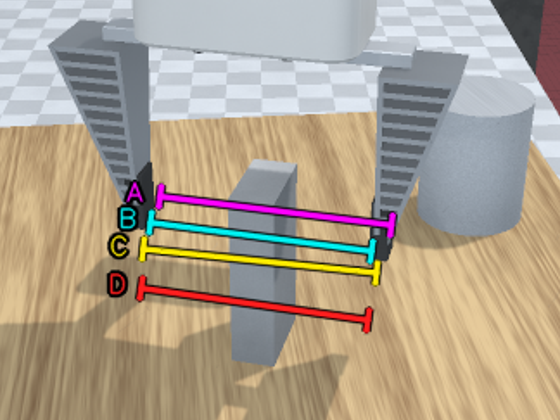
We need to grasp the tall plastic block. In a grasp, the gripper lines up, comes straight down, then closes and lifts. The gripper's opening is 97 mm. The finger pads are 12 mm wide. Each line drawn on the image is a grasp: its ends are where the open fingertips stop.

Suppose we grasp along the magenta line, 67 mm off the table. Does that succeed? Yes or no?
Yes
